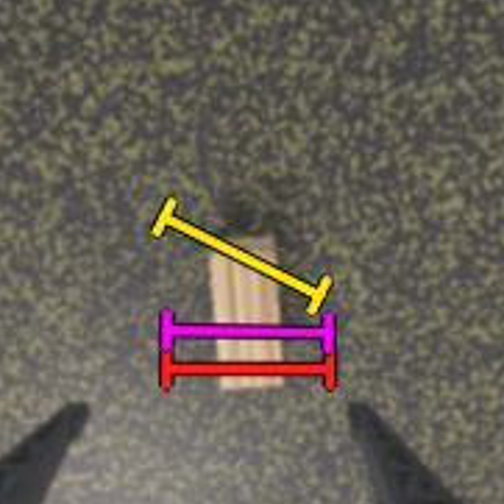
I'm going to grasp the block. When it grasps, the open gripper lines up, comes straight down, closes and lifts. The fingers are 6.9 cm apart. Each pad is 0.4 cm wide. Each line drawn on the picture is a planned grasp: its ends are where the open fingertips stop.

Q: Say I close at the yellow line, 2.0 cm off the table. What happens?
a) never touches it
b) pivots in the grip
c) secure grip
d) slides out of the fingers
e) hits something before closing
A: d
